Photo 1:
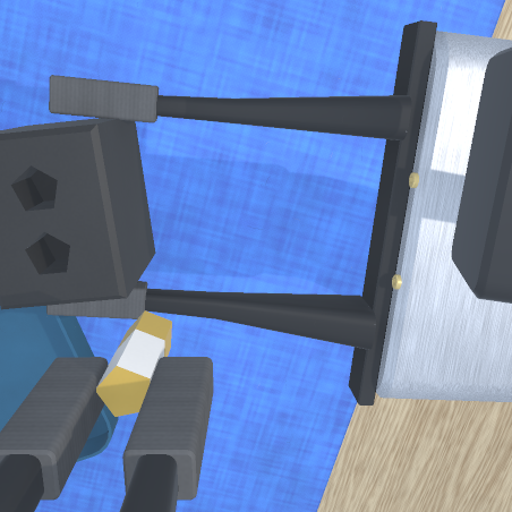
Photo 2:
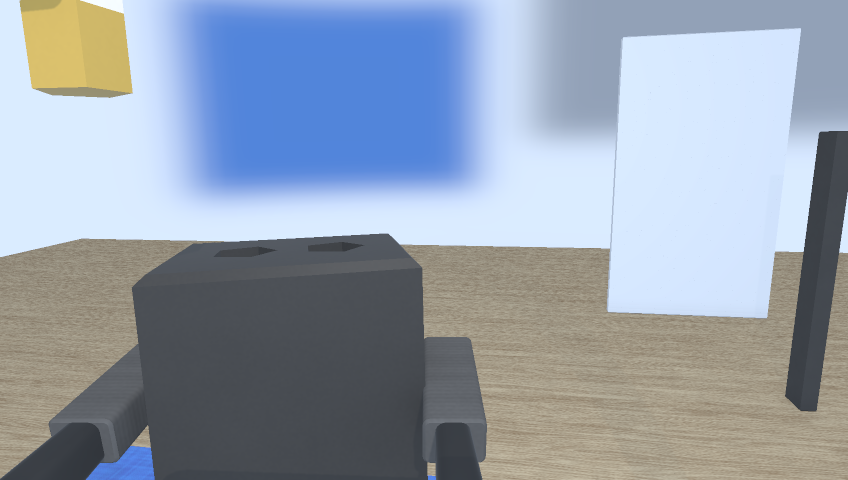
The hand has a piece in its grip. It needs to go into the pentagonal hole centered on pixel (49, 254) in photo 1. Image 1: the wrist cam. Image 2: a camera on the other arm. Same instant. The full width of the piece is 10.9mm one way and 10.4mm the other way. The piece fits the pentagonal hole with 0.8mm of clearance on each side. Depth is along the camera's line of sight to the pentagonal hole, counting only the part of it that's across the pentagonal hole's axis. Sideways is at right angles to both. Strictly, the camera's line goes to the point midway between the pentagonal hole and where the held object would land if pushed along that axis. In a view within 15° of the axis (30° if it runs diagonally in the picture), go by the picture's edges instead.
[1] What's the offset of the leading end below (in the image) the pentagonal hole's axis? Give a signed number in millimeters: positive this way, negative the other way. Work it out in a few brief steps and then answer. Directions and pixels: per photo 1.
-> Leading end at (151, 332), pentagonal hole at (49, 254)
Gap along the axis ≈ 27.9 mm
Pushed straight in, it lands at (170, 290)
Its miss has a component of 35.5 px down in the image
Scale that way ≈ 3.42 px/mm
Offset = 35.5 / 3.42 = 10.4 mm
Final answer: 10.4
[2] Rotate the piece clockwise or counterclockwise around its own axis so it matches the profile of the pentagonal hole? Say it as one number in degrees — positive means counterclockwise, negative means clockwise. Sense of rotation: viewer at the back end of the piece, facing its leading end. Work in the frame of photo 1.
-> -7
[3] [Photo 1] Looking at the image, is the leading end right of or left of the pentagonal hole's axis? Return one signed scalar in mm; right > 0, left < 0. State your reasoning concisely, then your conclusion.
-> Leading end at (151, 332), pentagonal hole at (49, 254)
Gap along the axis ≈ 27.9 mm
Pushed straight in, it lands at (170, 290)
Its miss has a component of 118.8 px right
Scale that way ≈ 3.59 px/mm
Offset = 118.8 / 3.59 = 33.1 mm
Final answer: 33.1
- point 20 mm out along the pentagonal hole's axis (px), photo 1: (19, 279)
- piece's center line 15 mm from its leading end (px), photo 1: (138, 363)
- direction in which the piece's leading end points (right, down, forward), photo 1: [0.01, -0.27, 0.96]
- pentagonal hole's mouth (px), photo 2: (244, 252)
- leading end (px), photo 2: (83, 92)
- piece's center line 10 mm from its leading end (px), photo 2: (73, 12)
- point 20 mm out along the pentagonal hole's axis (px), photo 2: (236, 154)
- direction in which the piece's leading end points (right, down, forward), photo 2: [0.03, 0.99, 0.16]
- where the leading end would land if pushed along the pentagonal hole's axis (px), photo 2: (109, 297)
